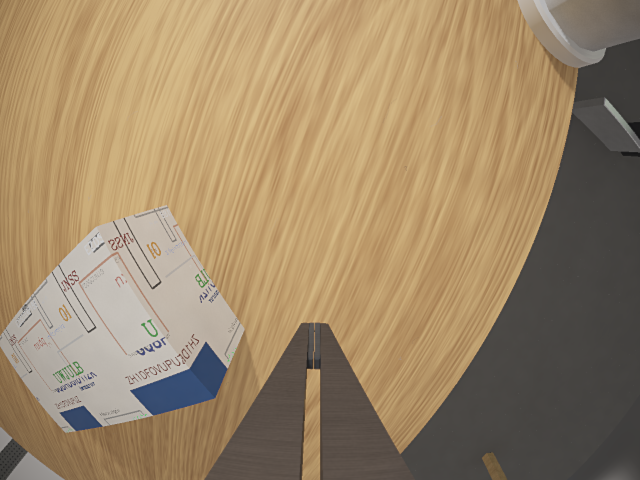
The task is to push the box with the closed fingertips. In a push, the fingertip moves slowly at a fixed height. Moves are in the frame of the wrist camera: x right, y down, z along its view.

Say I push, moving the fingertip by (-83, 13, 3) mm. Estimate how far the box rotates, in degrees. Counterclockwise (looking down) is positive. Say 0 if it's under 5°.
0

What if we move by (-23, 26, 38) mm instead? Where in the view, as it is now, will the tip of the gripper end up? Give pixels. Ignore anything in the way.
(277, 348)

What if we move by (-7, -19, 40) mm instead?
(304, 274)

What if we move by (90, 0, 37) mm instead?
(462, 302)

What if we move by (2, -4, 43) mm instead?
(320, 299)

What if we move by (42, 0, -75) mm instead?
(496, 408)

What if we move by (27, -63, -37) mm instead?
(398, 160)
